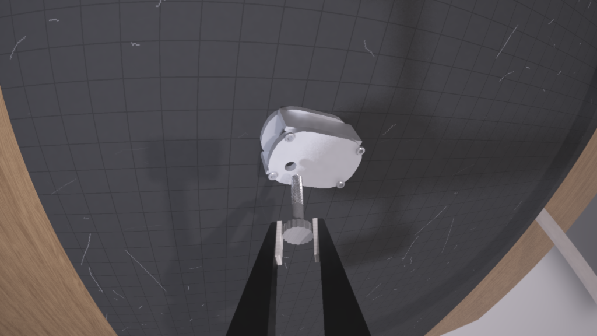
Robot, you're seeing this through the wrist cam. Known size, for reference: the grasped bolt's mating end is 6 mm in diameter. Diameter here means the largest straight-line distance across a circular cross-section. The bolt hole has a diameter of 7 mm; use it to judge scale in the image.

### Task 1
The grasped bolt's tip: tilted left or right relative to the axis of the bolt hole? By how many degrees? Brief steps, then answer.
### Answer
Tip at [296, 178]
30 mm back along its center line: [297, 223]
If it were straight, that would be at [313, 220]
The difference has a component of 15.3 px left
At about 2.14 px/mm, that's 15.3 / 2.14 = 7.1 mm
Its rear end leans asin(7.1 / 30) = 14° that way, so its tip points right
Answer: right, 14°
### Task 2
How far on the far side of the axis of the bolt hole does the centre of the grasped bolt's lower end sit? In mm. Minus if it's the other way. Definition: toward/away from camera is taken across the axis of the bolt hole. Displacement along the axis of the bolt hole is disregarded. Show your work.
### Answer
Tip at [296, 178], bolt hole at [290, 166]
Gap along the axis ≈ 15.5 mm
Pushed straight in, it lands at [289, 159]
Its miss has a component of 6.5 px to the near side
Scale that way ≈ 1.3 px/mm
Offset = 6.5 / 1.3 = 5.0 mm
Answer: -5.0
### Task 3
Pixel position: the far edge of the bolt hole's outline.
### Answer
[292, 170]
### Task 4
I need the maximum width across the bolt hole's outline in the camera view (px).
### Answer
12 px
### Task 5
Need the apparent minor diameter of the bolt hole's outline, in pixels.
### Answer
9 px
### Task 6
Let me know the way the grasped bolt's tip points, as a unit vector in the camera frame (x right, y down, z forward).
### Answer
[-0.02, -0.68, 0.73]
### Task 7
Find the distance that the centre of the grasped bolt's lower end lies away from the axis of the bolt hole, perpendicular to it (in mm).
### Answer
5.1 mm
